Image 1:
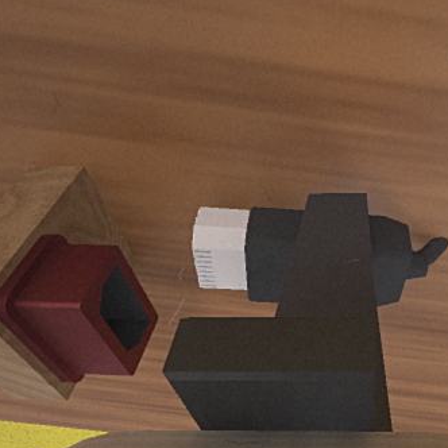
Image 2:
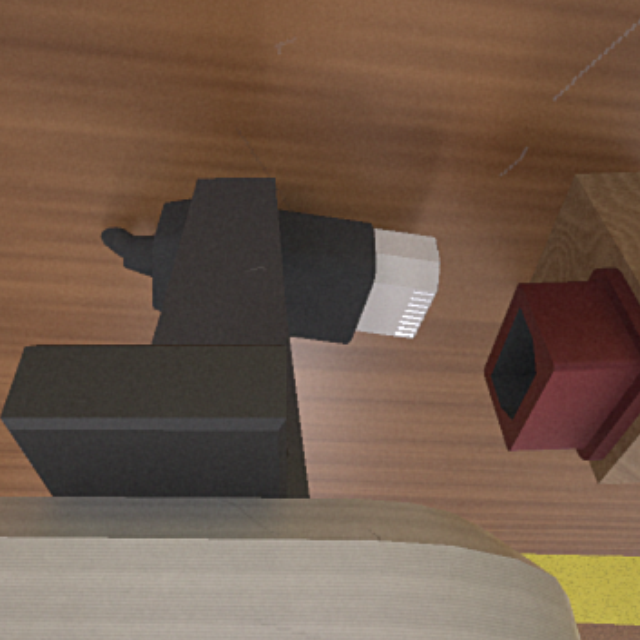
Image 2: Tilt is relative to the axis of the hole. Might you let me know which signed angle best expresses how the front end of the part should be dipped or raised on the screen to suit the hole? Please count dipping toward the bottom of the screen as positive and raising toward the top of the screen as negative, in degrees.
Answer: -10°
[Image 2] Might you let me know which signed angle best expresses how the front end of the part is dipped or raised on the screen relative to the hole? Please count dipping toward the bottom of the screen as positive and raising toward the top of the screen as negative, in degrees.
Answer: +10°
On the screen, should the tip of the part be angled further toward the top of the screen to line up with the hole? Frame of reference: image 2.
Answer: Yes
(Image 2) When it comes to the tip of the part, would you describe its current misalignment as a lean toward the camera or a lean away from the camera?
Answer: Away
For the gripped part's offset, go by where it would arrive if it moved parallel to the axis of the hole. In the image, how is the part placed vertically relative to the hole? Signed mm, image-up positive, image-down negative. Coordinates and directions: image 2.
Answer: +14.0 mm
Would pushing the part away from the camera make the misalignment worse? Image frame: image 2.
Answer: Yes
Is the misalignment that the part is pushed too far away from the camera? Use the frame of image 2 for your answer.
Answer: Yes
